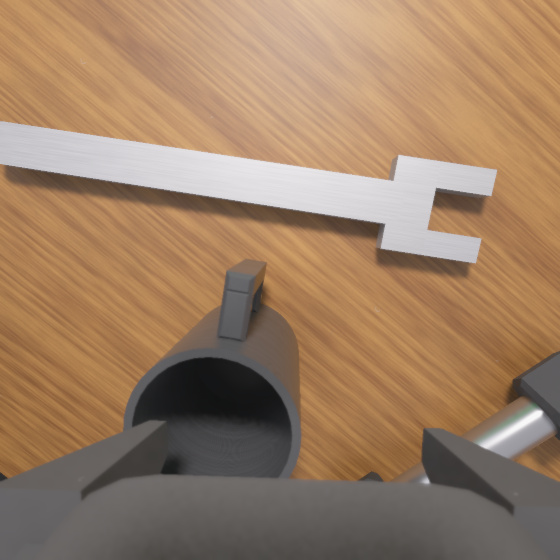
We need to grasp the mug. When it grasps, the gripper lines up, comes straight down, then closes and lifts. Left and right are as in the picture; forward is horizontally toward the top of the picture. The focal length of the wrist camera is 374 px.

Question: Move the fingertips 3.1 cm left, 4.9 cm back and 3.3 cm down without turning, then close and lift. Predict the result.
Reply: A finger catches its edge, and pushes it aside.

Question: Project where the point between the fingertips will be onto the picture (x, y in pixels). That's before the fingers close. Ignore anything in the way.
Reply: (226, 497)

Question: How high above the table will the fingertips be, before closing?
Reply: 7.1 cm

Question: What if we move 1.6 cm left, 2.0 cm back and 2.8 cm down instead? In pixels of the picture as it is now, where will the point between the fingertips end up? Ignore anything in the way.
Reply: (256, 446)

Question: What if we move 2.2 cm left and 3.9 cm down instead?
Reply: (246, 391)

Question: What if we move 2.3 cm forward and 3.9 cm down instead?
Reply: (293, 343)

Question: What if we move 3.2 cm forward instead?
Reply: (293, 353)

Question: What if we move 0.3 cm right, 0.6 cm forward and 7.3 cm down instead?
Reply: (299, 354)

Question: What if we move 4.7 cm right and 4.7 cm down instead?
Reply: (392, 386)

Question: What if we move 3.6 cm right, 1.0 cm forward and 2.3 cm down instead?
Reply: (381, 387)

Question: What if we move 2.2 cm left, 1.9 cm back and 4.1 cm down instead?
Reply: (246, 427)
